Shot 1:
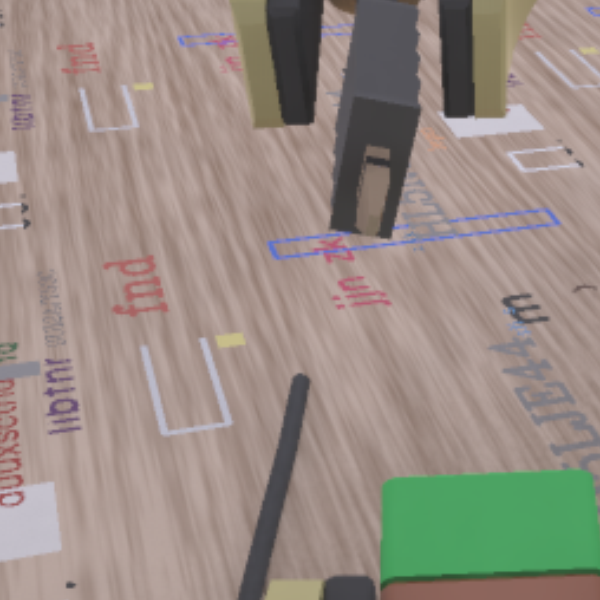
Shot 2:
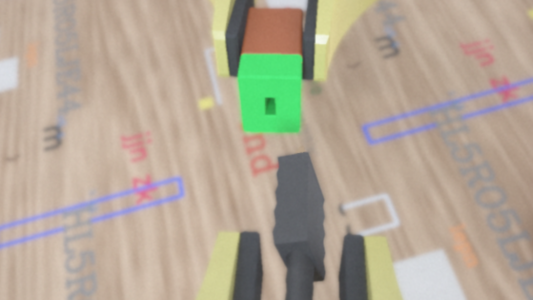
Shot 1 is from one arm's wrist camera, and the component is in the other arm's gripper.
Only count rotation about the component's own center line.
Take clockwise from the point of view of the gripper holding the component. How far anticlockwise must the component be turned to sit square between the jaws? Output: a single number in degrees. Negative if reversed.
-15
